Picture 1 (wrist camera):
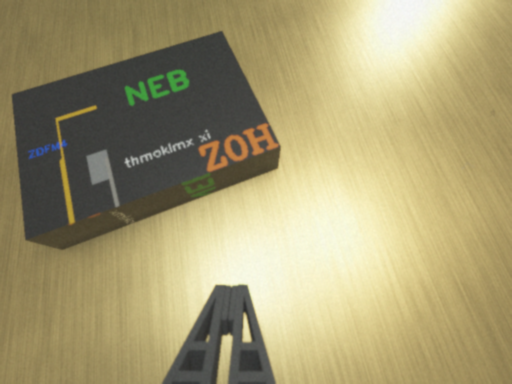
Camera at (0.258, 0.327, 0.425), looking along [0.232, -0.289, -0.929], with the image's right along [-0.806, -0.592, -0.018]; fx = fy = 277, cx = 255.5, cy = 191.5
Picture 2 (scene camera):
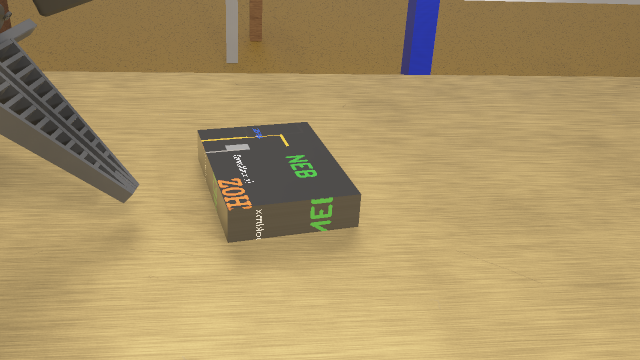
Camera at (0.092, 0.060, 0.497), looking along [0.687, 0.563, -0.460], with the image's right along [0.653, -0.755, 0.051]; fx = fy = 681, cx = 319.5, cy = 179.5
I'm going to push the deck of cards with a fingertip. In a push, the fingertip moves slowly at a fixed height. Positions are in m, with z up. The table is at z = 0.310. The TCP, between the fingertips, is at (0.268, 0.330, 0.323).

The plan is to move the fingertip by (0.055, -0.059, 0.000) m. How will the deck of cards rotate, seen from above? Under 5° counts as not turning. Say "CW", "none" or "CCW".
CCW
